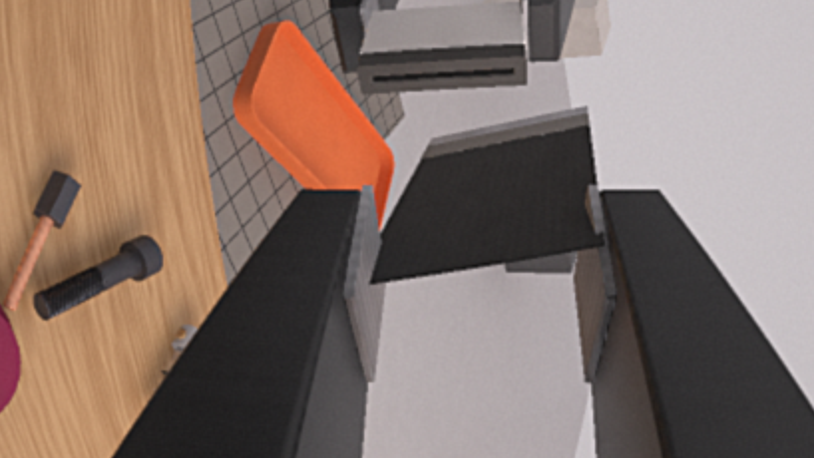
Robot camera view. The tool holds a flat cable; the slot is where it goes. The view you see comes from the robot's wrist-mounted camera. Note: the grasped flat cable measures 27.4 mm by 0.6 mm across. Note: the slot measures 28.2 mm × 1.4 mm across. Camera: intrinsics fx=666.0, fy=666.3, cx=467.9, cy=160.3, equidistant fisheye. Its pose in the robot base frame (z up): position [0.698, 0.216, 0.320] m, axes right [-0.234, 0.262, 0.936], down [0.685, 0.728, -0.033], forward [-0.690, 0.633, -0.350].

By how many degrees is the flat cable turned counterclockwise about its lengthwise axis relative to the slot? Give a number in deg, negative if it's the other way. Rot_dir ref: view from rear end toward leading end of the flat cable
12.1
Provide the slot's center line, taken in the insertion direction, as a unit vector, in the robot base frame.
[-0.97, 0.00, -0.23]
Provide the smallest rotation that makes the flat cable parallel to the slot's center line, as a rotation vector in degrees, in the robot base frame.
[-5, -1, 20]
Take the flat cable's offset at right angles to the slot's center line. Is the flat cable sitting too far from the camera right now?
No
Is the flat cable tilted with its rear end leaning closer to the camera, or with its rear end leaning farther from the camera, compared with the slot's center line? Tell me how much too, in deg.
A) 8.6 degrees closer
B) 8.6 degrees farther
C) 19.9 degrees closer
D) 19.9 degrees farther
C
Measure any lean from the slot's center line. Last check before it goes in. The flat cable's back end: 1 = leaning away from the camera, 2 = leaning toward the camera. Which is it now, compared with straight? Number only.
2
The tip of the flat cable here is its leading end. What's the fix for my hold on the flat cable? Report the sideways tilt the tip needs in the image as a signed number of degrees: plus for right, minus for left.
-6.9°
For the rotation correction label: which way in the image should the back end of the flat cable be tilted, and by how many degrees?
Right, 6.9°
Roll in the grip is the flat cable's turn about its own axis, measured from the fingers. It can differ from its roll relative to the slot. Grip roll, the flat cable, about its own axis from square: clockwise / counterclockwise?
counterclockwise
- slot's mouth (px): (442, 75)
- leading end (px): (508, 123)
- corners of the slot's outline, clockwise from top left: (371, 77), (513, 68), (513, 74), (372, 82)
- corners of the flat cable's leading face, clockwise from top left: (434, 137), (584, 106), (584, 109), (435, 140)
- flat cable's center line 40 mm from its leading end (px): (482, 231)
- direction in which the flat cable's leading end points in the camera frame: [0.13, -0.36, 0.92]
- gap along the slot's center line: 20.6 mm
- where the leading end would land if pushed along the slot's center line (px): (504, 58)
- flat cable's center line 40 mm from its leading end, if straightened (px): (517, 319)
